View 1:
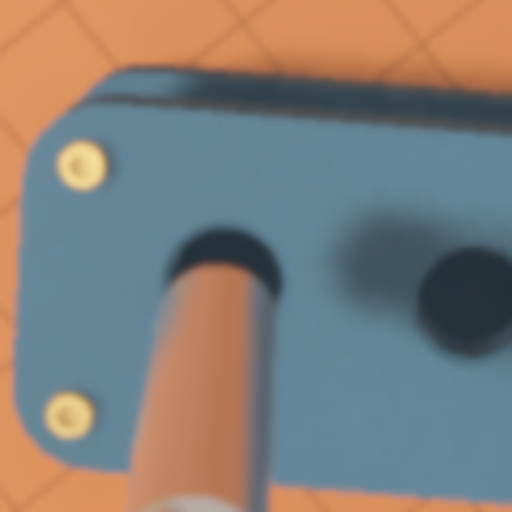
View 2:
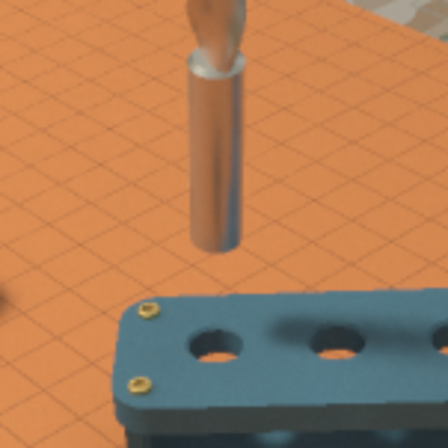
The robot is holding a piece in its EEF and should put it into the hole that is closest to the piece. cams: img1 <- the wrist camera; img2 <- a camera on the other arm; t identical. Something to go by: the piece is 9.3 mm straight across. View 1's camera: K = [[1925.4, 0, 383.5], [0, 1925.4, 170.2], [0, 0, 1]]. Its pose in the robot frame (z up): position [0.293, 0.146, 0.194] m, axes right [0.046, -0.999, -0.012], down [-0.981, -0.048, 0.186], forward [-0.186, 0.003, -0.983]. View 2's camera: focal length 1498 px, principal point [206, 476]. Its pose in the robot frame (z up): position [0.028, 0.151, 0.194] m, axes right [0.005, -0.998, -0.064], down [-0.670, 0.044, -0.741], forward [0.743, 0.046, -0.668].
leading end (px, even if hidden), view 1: [218, 316]
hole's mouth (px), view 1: [225, 285]
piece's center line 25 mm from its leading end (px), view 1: [202, 468]
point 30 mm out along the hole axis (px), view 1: [188, 384]
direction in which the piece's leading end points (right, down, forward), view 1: [-0.04, -0.33, 0.94]
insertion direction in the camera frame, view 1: [0.01, -0.19, 0.98]
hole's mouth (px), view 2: [216, 343]
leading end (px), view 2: [216, 240]
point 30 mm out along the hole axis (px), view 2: [205, 202]
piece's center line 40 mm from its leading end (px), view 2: [216, 45]
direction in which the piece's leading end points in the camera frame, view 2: [0.01, 0.64, 0.77]
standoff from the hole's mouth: 20.6 mm
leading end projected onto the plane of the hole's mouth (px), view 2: [222, 334]
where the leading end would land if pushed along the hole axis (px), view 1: [240, 255]
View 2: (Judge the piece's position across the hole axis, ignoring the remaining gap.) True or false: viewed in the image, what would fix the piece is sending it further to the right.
False
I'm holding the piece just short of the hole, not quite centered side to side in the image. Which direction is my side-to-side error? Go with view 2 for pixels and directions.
Rightward.
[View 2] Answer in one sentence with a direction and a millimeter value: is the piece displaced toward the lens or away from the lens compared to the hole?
It is displaced 2.7 mm away from the lens.
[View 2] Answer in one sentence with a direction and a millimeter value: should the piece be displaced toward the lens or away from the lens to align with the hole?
It should be displaced 2.7 mm toward the lens.
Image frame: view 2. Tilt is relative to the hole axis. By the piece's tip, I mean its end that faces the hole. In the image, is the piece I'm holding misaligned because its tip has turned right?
No
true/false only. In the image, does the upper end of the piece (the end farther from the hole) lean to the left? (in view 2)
false
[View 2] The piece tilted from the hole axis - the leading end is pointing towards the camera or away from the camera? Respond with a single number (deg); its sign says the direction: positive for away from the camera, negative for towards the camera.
8.6
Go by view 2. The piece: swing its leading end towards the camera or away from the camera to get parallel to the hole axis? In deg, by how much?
towards, 8.6°
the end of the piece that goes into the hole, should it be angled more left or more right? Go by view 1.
right
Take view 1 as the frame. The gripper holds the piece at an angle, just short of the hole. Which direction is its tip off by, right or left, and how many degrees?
Left, 2.9 degrees
